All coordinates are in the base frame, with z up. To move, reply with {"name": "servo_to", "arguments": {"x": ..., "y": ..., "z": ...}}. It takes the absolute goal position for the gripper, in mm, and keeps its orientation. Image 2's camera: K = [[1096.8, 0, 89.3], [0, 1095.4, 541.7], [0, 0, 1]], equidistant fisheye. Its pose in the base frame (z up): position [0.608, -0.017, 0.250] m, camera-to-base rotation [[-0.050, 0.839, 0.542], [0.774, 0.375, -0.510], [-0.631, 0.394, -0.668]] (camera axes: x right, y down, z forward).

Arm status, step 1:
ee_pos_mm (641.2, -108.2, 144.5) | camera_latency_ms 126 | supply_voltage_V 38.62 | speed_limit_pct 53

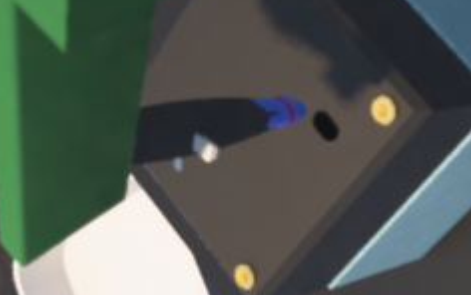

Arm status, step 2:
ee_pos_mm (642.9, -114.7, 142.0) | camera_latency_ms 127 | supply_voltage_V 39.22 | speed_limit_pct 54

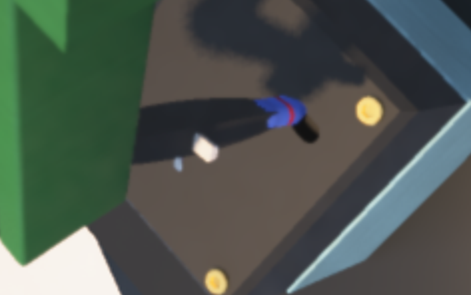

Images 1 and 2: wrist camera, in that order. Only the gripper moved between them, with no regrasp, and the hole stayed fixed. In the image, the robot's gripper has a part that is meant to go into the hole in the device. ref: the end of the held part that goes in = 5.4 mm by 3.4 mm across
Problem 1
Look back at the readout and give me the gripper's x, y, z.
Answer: (642.9, -114.7, 142.0)
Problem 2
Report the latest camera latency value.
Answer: 127 ms
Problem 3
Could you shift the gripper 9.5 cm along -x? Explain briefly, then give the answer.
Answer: Now at (642.9, -114.7, 142.0)
Move by (-95.0, 0.0, 0.0)
x: 642.9 - 95.0 = 547.9
y: -114.7 + 0.0 = -114.7
z: 142.0 + 0.0 = 142.0
Answer: {"name": "servo_to", "arguments": {"x": 547.9, "y": -114.7, "z": 142.0}}
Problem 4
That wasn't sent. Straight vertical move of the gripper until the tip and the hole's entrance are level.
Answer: {"name": "servo_to", "arguments": {"x": 642.9, "y": -114.7, "z": 121.4}}
